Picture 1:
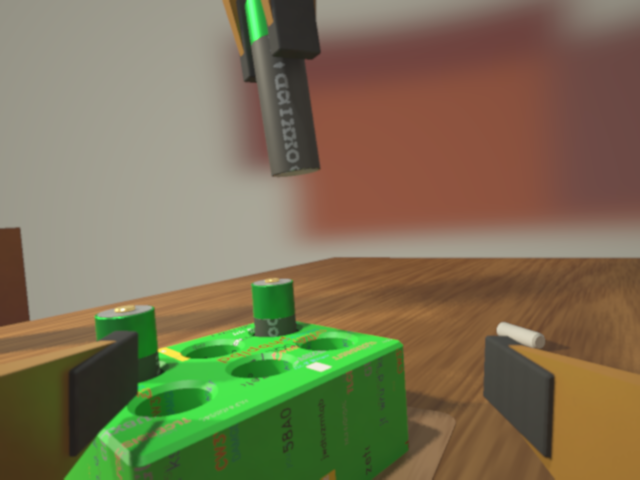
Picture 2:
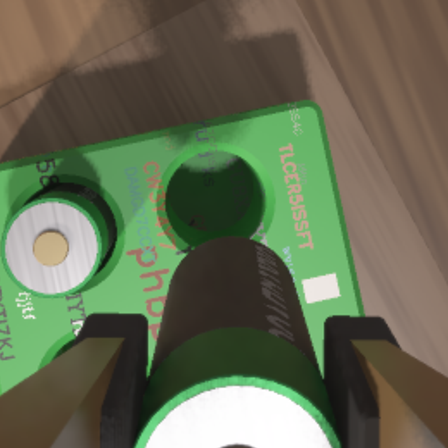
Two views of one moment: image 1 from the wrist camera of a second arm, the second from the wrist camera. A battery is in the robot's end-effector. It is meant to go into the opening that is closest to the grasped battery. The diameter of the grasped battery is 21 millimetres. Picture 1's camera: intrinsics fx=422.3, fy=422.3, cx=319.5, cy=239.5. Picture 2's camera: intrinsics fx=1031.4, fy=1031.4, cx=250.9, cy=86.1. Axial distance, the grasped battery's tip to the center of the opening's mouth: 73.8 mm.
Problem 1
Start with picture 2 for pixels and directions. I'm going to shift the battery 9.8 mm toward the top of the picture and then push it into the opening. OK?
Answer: No. Tilt the battery's tail end 2.3 degrees to the right and 4.1 degrees toward the top of the picture, pivoting on its tip. Then make that move, and slide it straight in.
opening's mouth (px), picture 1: [326, 340]
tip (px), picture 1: [296, 173]
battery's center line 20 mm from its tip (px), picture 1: [289, 125]
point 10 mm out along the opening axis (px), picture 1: [325, 318]
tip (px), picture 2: [232, 300]
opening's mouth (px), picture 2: [215, 202]
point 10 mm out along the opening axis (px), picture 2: [217, 205]
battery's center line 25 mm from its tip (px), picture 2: [233, 345]
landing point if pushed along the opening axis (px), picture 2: [216, 244]
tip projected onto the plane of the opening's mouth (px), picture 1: [308, 345]

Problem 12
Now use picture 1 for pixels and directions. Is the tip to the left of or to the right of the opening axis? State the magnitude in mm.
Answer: left, 8.2 mm

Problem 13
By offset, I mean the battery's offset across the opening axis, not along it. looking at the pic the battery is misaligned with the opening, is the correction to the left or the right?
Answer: to the right
